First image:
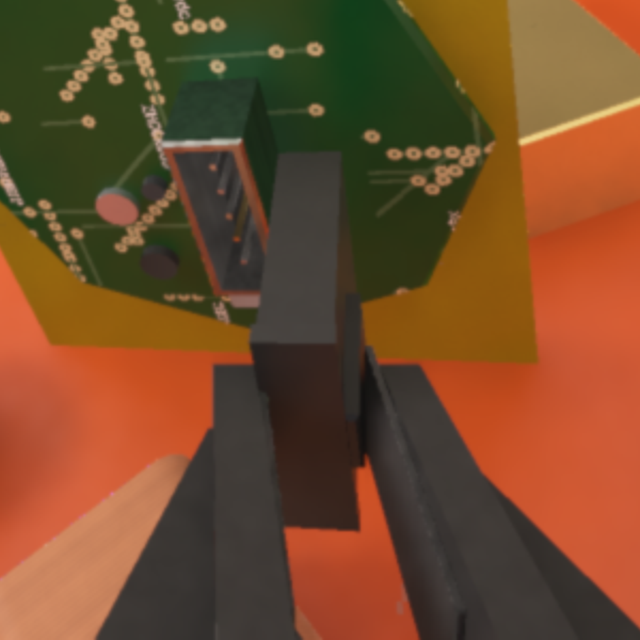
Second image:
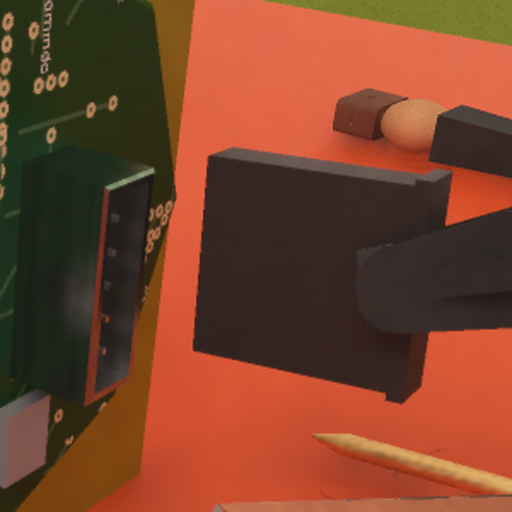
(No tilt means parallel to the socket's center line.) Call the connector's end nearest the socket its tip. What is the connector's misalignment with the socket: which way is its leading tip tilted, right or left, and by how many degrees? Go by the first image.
Left, 2.9 degrees
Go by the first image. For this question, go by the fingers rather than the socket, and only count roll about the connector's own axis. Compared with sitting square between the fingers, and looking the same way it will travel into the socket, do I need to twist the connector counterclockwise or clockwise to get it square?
clockwise
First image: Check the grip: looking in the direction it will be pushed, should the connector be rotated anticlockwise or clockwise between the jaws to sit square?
It should be rotated clockwise between the jaws.
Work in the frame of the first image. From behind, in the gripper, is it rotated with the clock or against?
against
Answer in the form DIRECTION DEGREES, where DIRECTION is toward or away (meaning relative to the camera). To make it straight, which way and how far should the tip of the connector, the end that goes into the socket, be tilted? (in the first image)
toward 6.3
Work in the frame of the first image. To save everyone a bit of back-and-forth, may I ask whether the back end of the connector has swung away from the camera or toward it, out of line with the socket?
Toward
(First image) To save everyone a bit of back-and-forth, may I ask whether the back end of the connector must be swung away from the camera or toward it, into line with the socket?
Away
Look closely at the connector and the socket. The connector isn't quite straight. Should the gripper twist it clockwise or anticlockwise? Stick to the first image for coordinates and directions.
anticlockwise
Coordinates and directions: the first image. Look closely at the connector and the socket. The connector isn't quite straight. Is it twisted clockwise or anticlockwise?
clockwise
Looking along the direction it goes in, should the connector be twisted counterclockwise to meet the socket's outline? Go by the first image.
Yes.
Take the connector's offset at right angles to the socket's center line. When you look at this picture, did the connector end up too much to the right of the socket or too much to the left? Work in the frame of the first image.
right
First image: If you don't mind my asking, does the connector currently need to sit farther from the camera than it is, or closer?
farther
